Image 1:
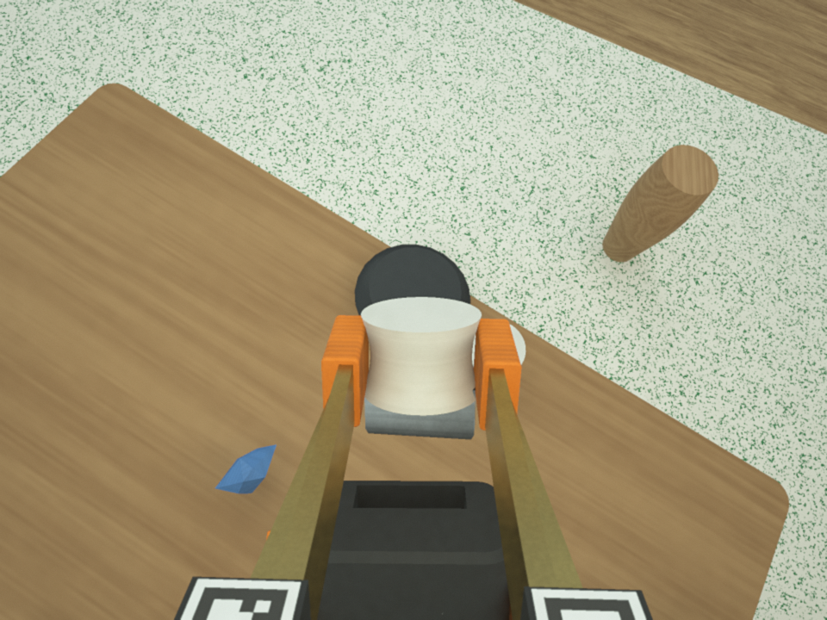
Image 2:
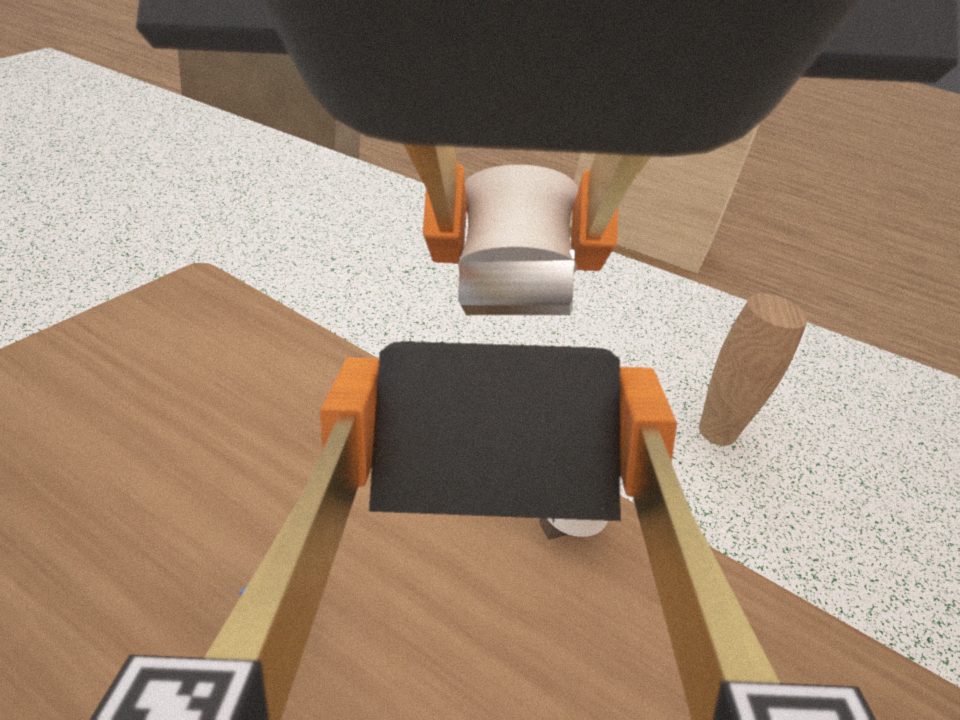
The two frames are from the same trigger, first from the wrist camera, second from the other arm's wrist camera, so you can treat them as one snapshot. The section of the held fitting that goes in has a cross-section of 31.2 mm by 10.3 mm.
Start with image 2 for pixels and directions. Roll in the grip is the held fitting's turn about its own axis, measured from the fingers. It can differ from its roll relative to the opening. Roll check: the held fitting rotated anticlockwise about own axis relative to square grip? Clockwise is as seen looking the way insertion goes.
No
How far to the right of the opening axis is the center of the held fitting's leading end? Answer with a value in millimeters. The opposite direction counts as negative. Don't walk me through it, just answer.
3.0
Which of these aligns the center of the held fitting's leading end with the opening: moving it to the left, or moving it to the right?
Left
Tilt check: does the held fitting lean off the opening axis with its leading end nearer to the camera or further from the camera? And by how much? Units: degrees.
1° nearer
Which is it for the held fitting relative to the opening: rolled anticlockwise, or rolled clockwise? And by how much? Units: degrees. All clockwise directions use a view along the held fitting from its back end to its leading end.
6° clockwise
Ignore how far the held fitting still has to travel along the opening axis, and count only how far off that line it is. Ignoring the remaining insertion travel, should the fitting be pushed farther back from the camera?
No.
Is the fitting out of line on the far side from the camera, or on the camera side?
On the far side from the camera, 9.0 mm.
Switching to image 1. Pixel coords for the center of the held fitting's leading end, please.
x=421, y=428
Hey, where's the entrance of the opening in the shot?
x=410, y=496
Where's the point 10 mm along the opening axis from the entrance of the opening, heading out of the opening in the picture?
x=410, y=466
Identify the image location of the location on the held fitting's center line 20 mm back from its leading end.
x=421, y=365
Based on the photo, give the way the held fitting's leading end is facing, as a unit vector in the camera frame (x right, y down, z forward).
[0.00, 0.96, 0.29]
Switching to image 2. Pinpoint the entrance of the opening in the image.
x=503, y=364
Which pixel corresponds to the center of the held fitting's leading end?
x=516, y=310
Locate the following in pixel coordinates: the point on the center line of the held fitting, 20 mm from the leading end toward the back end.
x=518, y=242
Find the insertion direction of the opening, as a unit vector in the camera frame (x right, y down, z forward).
[-0.04, 0.98, -0.21]
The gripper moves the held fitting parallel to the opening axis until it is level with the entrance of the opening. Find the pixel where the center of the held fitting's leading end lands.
x=514, y=371
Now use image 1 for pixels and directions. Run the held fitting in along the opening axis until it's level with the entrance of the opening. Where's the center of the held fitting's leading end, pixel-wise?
x=421, y=479
